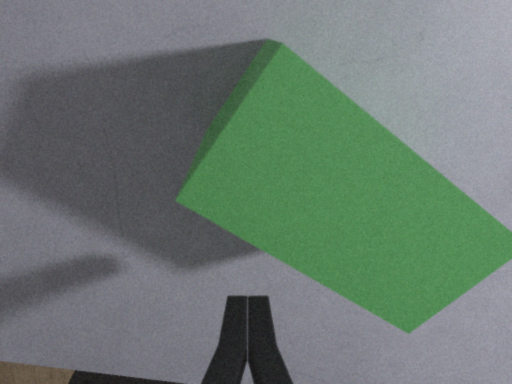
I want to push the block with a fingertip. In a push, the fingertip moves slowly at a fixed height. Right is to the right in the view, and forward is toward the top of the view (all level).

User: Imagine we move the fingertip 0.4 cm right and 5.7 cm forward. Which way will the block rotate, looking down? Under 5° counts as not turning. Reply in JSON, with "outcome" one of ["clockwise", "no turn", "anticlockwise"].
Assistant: {"outcome": "clockwise"}
